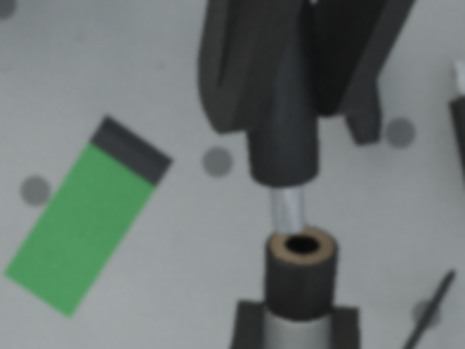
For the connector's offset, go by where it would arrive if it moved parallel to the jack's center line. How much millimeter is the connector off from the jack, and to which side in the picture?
2.4 mm to the left

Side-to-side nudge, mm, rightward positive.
2.4 mm

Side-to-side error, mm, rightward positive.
-2.4 mm

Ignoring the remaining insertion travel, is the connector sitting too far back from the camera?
No.

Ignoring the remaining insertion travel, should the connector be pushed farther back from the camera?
Yes.

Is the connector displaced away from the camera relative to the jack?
No

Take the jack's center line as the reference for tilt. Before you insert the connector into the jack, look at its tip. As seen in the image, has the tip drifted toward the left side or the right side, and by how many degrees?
The right side, 6 degrees
